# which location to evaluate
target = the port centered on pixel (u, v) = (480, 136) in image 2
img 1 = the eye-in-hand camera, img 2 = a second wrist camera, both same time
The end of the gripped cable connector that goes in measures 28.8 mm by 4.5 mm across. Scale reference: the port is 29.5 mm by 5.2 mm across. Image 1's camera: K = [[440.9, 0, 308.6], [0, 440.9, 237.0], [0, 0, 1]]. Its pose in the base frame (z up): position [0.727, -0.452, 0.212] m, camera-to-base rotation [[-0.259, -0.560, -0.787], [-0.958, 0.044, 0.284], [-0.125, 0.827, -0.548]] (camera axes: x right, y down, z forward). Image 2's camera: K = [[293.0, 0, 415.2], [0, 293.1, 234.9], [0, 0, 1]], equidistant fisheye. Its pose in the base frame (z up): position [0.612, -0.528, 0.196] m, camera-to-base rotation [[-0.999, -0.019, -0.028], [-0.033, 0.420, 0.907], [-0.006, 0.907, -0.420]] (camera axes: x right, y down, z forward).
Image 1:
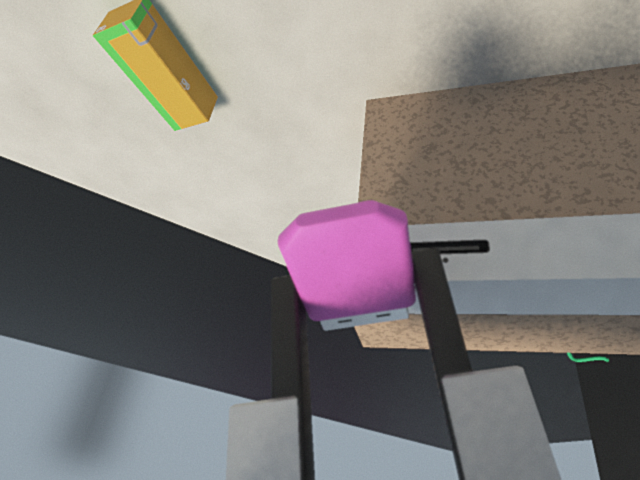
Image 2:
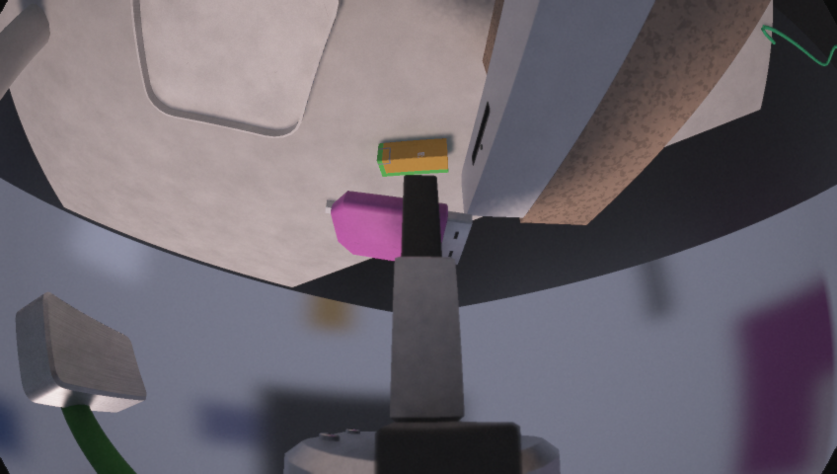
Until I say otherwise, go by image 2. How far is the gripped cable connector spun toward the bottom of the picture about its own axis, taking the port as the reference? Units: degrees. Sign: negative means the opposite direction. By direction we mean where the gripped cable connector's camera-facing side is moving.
-11

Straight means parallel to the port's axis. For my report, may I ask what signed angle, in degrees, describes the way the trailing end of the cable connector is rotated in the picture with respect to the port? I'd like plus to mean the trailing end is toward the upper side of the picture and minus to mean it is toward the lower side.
+6°

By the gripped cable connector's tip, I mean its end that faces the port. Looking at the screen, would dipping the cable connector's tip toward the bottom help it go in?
No

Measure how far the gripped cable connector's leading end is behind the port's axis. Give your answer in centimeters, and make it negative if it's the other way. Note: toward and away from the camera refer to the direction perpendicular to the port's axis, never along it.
+0.56

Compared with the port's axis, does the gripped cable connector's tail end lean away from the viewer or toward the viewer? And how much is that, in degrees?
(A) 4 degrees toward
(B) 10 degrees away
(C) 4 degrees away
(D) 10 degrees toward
C

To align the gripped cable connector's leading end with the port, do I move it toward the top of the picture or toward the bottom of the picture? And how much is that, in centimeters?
3.94 cm up

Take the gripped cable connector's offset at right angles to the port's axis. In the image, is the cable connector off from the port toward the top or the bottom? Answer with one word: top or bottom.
bottom

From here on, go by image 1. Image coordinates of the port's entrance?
x=444, y=247

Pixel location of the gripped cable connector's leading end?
x=365, y=319

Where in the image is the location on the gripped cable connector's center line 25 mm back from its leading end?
x=352, y=274

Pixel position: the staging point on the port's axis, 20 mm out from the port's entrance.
x=443, y=214

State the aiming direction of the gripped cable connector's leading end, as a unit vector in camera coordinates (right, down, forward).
[0.24, 0.67, 0.71]

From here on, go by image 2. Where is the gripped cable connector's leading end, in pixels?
x=464, y=241

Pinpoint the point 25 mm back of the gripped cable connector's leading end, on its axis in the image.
x=399, y=232

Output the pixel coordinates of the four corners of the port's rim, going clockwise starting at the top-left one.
x=487, y=100, x=490, y=110, x=473, y=166, x=471, y=156

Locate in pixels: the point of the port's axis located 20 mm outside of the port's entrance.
x=424, y=133

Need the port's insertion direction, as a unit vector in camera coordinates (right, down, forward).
[1.00, 0.02, 0.03]

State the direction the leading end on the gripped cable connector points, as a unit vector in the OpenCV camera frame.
[0.99, 0.14, -0.02]

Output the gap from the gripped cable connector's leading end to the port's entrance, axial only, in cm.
0.34

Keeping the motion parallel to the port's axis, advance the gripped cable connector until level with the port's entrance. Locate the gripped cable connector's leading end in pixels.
x=472, y=241

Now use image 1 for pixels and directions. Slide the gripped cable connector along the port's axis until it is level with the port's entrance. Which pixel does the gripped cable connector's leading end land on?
x=366, y=323

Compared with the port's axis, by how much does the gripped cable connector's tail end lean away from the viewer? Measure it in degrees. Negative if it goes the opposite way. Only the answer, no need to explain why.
+7

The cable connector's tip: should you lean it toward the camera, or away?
away

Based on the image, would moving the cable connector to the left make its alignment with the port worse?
Yes
